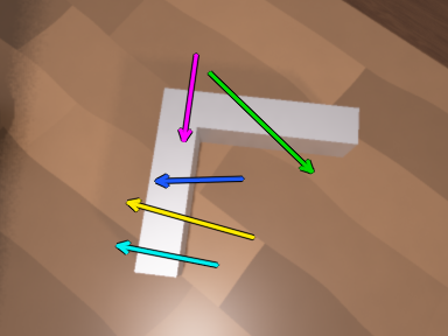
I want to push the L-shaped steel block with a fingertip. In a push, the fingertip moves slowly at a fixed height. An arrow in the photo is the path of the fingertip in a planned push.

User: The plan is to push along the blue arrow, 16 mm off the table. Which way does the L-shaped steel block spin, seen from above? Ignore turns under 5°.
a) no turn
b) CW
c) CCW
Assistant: b
